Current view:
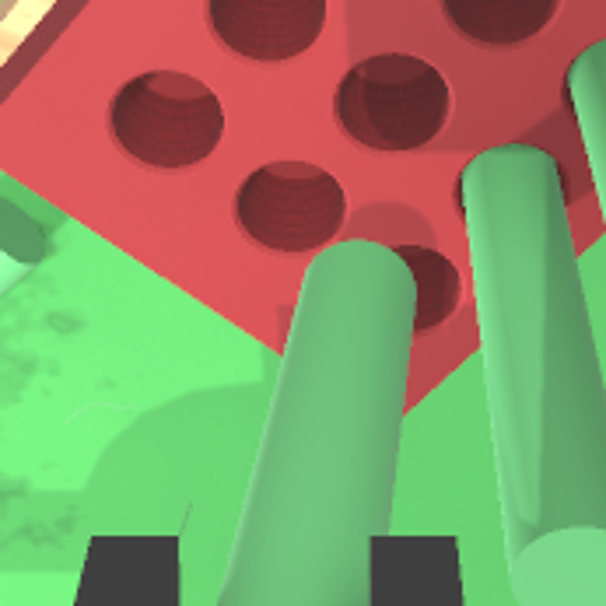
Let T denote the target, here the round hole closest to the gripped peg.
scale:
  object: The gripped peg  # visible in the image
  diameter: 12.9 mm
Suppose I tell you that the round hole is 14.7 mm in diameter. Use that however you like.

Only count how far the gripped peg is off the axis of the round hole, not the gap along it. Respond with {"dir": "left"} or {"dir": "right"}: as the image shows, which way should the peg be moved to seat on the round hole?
{"dir": "right"}
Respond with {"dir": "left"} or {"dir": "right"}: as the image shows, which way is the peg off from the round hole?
{"dir": "left"}
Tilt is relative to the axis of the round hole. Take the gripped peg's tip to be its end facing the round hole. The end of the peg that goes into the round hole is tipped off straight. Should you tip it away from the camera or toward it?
toward
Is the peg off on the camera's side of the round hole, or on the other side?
the other side
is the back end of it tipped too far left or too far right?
left
